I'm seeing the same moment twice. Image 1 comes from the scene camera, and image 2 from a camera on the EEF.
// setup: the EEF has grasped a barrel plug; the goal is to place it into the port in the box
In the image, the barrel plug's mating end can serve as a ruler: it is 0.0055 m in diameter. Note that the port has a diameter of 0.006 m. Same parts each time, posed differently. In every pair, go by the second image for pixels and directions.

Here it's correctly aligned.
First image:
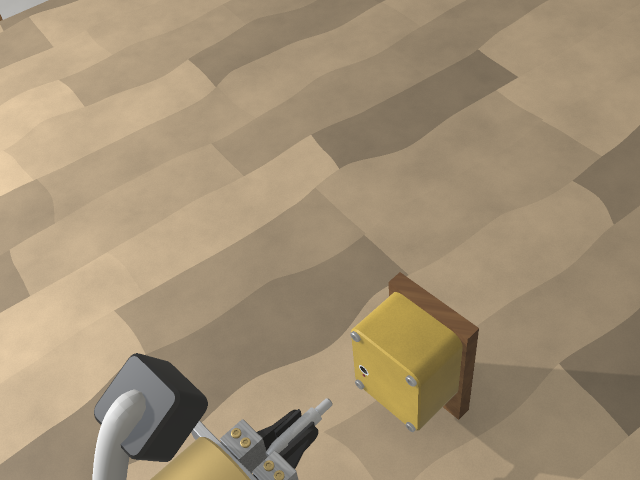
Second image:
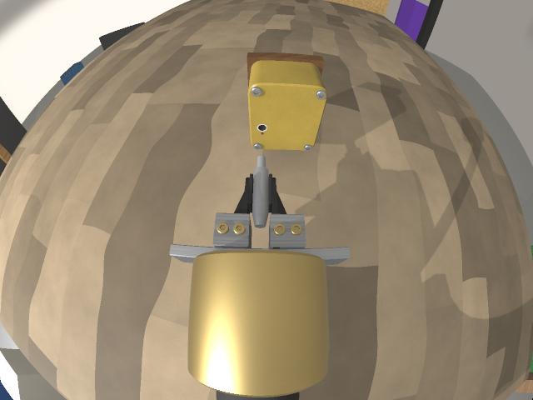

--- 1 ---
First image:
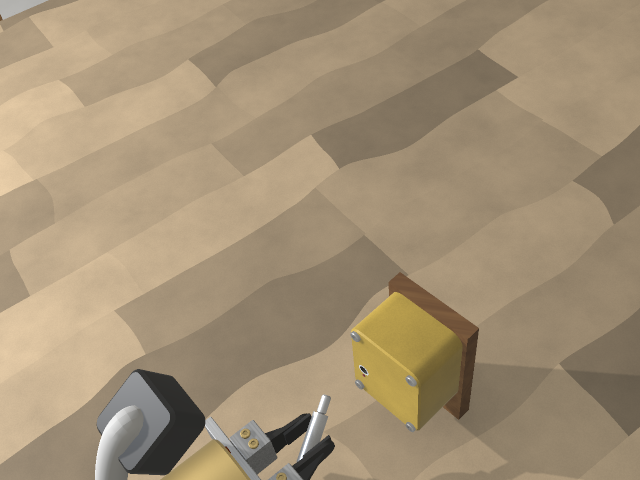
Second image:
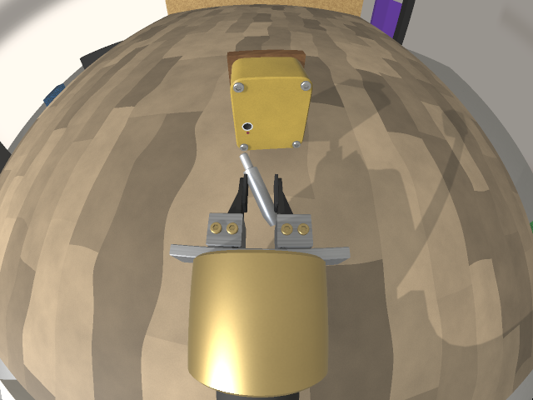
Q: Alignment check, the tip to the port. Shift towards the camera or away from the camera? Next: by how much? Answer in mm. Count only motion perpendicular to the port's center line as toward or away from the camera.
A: 0.1 mm away
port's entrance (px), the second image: (247, 126)
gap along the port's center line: 26.6 mm

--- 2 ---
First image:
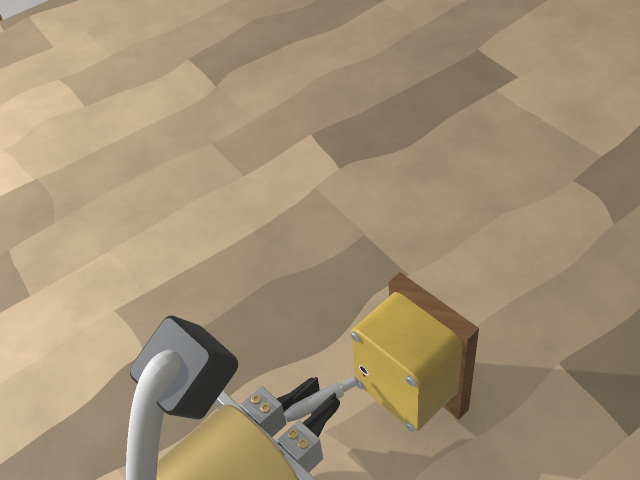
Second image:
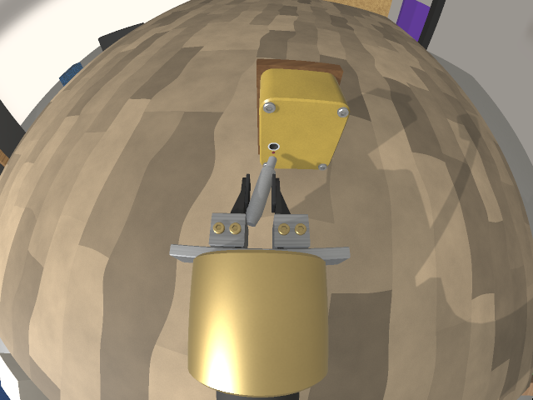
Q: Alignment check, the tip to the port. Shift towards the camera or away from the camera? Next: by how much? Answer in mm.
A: 4.3 mm towards
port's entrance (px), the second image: (273, 146)
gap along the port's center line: 6.1 mm
